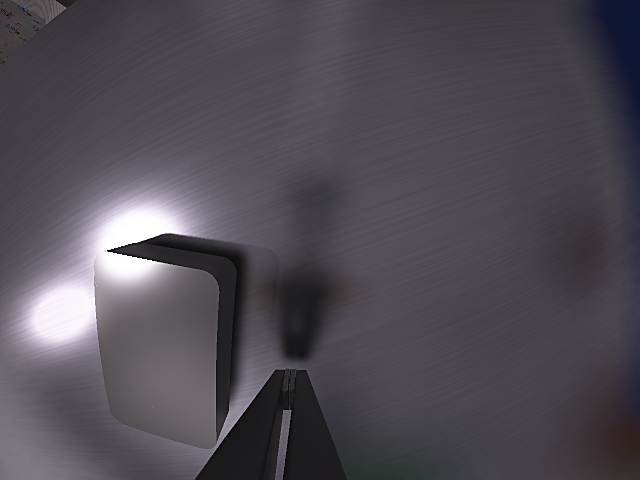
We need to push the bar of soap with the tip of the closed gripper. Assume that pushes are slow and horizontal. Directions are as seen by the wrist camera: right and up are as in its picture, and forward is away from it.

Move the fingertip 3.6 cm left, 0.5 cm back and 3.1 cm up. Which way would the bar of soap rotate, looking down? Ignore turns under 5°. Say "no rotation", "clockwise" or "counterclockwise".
counterclockwise

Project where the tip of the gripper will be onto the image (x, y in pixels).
(194, 301)
